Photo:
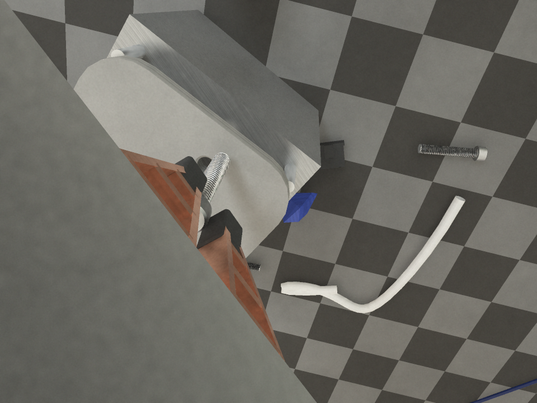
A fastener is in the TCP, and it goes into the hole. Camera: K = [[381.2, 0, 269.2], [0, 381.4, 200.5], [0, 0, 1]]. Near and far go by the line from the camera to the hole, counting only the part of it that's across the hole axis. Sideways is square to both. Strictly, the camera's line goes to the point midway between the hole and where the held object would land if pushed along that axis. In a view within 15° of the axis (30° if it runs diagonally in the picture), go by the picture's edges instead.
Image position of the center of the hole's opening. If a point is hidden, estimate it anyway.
[205, 166]
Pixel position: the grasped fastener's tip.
[222, 160]
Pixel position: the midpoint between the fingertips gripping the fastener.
[206, 200]
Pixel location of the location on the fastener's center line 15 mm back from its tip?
[212, 178]
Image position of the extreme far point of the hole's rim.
[201, 173]
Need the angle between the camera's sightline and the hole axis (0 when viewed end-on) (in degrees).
27
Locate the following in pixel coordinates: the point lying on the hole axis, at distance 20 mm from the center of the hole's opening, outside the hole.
[189, 190]
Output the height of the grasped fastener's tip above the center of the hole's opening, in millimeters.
4
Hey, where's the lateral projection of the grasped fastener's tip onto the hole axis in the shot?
[202, 170]
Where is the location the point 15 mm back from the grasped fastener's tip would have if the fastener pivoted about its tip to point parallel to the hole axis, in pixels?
[212, 178]
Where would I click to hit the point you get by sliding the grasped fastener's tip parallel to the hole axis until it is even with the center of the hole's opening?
[224, 155]
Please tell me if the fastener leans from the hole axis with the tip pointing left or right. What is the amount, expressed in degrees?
0°
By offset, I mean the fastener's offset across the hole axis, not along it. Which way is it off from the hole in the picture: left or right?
Right
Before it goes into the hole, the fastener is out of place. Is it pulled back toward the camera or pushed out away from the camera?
Pulled back
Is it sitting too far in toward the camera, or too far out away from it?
Too far in toward the camera
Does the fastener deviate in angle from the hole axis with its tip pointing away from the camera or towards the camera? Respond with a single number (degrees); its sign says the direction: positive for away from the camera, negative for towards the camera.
0
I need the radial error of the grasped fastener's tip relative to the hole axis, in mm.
9
